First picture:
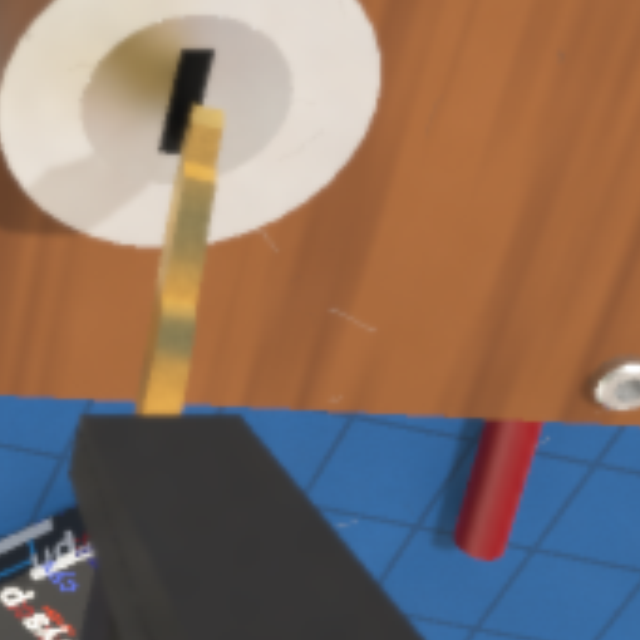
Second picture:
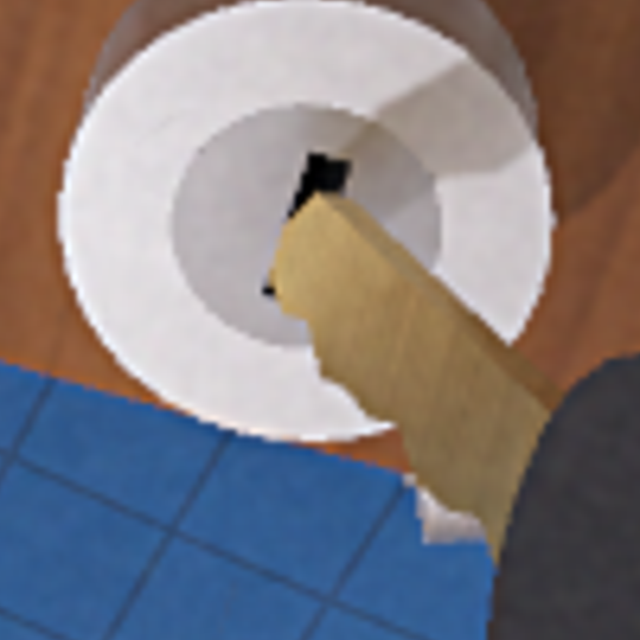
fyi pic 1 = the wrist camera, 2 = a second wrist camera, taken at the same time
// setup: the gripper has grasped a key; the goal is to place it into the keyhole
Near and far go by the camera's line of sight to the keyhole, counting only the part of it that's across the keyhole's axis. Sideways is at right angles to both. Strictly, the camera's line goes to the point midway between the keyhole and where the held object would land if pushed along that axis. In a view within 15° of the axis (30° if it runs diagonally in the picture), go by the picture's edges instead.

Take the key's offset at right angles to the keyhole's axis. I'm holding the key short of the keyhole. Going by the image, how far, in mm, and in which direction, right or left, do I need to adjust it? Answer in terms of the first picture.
0.6 mm, left

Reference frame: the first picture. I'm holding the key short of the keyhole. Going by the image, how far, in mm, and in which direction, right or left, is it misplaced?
0.6 mm, right

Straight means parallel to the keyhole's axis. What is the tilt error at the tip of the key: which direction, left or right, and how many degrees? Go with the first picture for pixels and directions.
Right, 21°

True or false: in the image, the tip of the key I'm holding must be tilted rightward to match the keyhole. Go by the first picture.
False
